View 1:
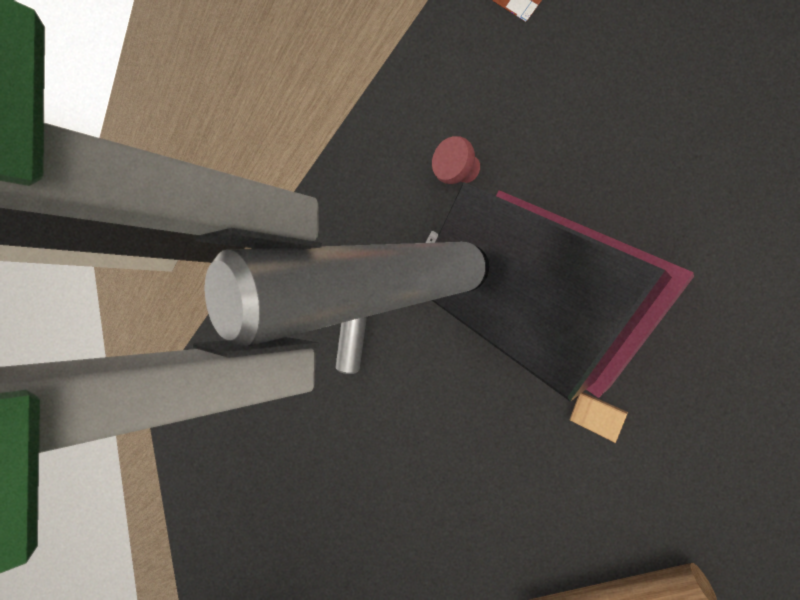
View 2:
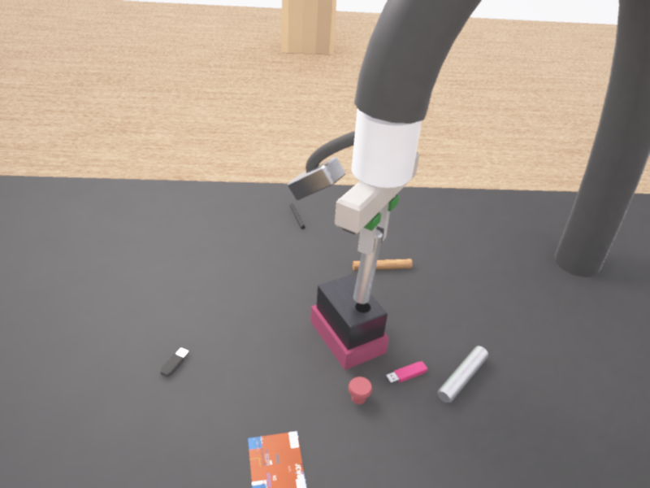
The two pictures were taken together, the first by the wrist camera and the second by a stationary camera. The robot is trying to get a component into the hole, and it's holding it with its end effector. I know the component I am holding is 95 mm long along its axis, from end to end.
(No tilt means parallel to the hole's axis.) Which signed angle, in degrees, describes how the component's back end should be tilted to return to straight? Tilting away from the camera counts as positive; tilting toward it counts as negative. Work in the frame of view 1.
+2°

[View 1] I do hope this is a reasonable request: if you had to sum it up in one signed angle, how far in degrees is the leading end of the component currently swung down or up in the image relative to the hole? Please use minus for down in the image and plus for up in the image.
+8°

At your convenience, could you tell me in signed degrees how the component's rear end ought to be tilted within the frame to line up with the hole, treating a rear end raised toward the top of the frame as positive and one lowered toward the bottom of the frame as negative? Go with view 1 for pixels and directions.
+8°

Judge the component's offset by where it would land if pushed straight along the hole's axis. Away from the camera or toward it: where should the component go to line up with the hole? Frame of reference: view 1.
Away from it
